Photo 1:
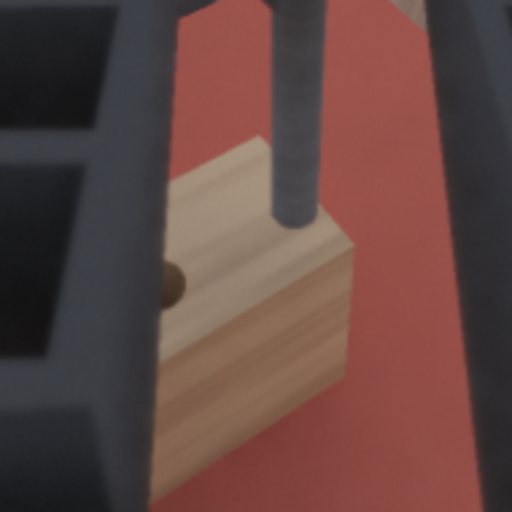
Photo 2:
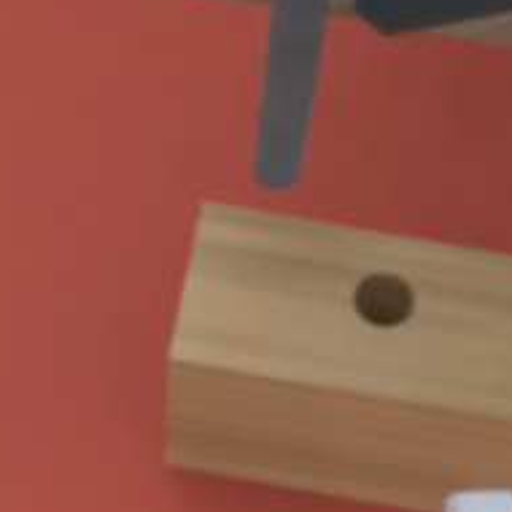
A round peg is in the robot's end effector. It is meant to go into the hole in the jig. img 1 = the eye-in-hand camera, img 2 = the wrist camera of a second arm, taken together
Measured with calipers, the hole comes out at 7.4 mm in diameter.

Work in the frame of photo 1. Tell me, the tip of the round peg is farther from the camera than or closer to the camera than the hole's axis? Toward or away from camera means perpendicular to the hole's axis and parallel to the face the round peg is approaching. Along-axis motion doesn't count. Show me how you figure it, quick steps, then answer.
Photo 1: bottom at (294, 209), hole at (156, 285)
Photo 2: bottom at (276, 169), hole at (384, 300)
Let g be the gap along the axis, d the offset away from photo 1's camera, and s the offset to the right in photo 1
s ≈ 16.9 mm
In photo 1 it looks 6.2 mm out along the axis: 0.56 g + 0.83 d - 0.09 s = 6.2
In photo 2 it looks 11.2 mm out along the axis: 0.5 g - 0.79 d + 0.36 s = 11.2
Solving: g = 12.1 mm, d = 1.2 mm
Answer: Farther
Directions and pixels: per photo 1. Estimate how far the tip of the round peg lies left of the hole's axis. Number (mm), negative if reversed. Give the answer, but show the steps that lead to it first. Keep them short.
Bottom at (294, 209), hole at (156, 285)
Gap along the axis ≈ 11.9 mm
Pushed straight in, it lands at (293, 268)
Its miss has a component of 137.2 px right
Scale that way ≈ 8.11 px/mm
Offset = 137.2 / 8.11 = 16.9 mm
Answer: -16.9
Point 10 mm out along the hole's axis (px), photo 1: (151, 236)
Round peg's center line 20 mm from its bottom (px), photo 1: (296, 93)
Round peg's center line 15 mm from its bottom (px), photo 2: (288, 91)
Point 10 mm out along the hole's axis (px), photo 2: (396, 257)
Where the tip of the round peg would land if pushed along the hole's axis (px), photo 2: (269, 224)
